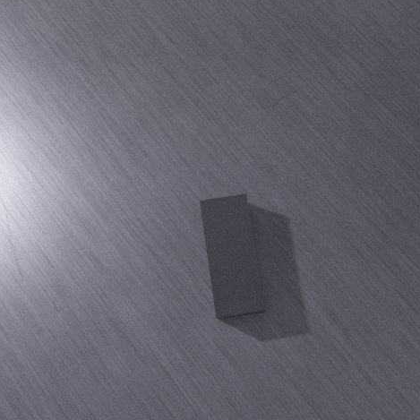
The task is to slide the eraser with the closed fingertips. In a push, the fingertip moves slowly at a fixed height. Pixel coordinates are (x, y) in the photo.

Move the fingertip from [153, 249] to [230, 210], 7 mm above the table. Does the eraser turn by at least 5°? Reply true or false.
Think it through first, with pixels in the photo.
In the photo, it goes mostly right.
The center of mass is at [232, 256].
The push's line passes above the center of mass.
Pushing right, above the center of mass, turns it clockwise.
Answer: true
